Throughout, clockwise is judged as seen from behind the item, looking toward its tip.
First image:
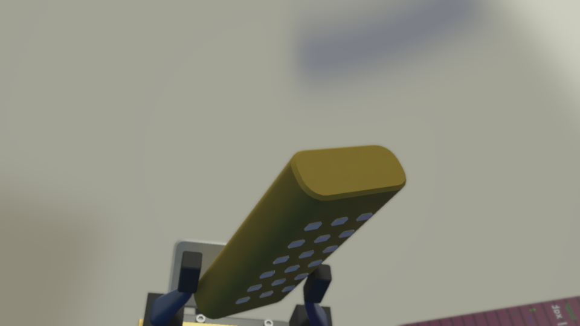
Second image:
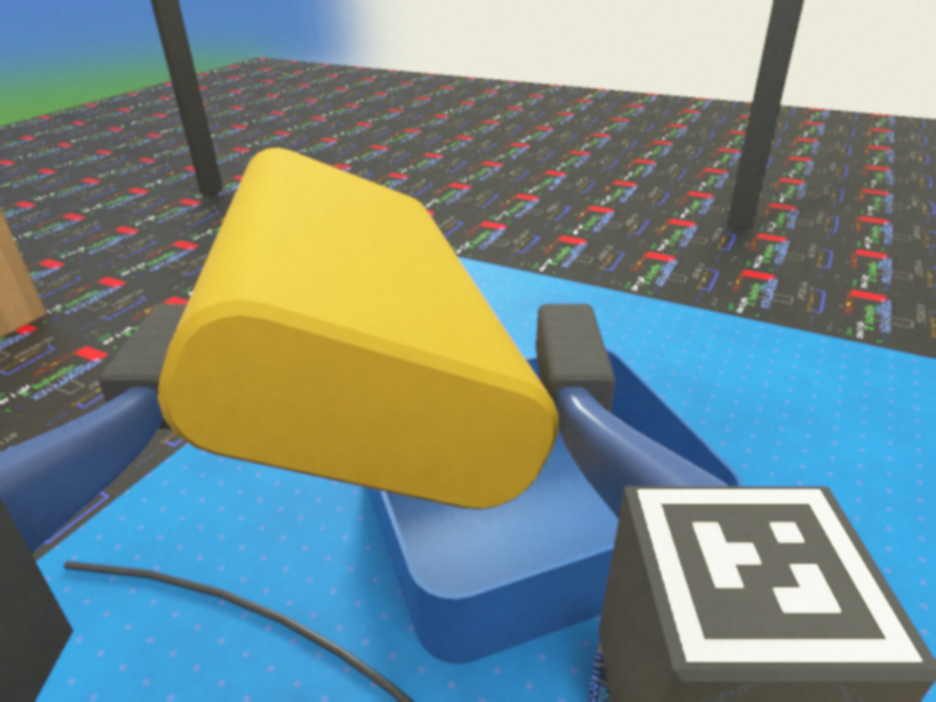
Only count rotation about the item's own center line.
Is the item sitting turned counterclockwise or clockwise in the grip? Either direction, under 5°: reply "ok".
Clockwise
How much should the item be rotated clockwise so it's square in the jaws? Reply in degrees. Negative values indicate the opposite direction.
-24
